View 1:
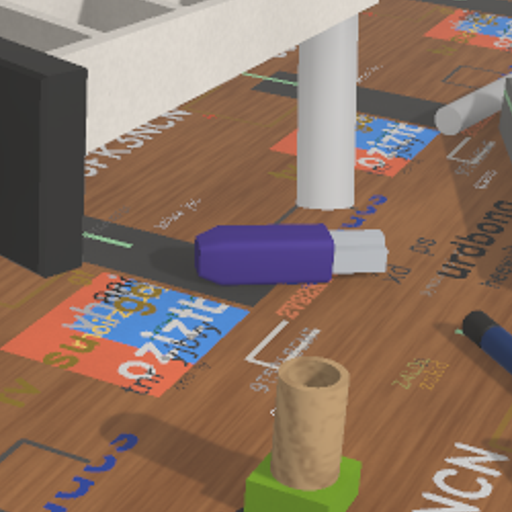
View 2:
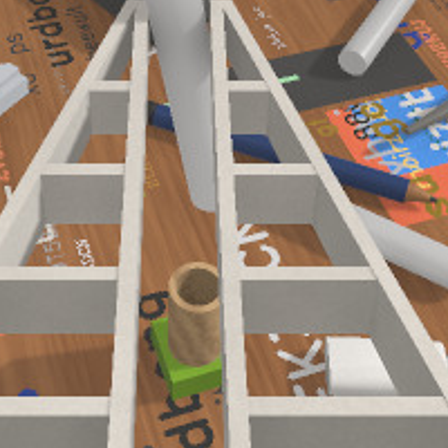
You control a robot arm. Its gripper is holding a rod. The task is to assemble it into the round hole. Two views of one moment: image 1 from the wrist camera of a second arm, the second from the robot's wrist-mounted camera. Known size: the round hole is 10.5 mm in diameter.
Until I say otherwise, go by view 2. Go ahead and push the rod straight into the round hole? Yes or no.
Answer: No. Tilt the rod's upper end 12 degrees to the right and 7 degrees toward the viewer, pivoting on its lower end. Move the rod 2.7 mm to the left and 4.2 mm away from the viewer. Then slide it straight in.
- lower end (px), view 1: (325, 204)
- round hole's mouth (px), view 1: (313, 373)
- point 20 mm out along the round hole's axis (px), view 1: (322, 281)
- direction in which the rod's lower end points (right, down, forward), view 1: [0.00, 0.97, 0.23]
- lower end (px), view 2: (215, 194)
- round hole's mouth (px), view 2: (198, 286)
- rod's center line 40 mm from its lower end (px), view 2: (180, 34)
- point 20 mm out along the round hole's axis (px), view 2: (200, 232)
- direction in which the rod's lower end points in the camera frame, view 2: [0.18, 0.85, 0.50]
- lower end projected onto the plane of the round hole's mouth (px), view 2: (208, 302)
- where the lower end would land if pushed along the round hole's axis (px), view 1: (308, 386)
